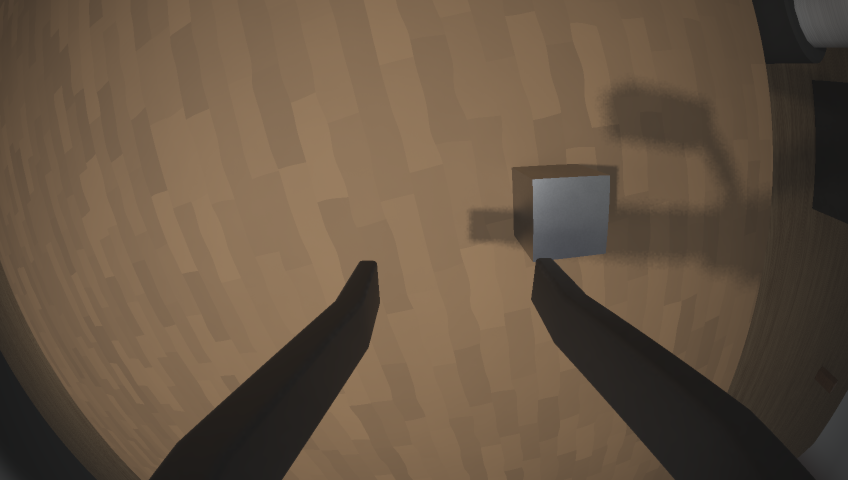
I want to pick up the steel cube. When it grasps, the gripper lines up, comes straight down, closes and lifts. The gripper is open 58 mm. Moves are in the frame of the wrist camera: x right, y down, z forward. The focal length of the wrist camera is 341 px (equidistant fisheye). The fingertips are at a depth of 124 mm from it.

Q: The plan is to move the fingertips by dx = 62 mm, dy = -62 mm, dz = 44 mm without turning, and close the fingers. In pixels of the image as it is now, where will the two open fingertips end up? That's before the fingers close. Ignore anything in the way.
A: [510, 150] and [608, 156]

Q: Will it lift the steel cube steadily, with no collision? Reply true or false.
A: false

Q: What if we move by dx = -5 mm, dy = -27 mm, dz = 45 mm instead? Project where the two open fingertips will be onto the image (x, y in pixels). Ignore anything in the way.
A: [380, 218] and [496, 216]

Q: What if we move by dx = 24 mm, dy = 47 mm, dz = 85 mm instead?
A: [435, 339] and [524, 335]

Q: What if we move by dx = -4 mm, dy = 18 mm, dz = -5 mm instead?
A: [366, 333] and [525, 330]
